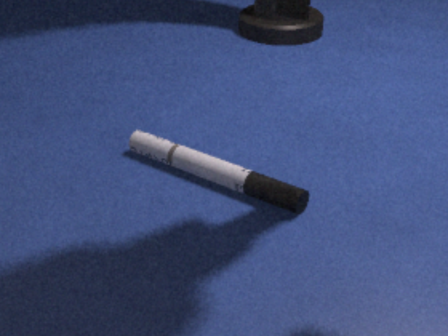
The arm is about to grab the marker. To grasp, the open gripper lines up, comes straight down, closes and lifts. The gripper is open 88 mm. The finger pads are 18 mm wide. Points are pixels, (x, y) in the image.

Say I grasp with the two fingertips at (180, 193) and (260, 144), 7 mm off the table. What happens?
It's held firmly, and lifts cleanly.
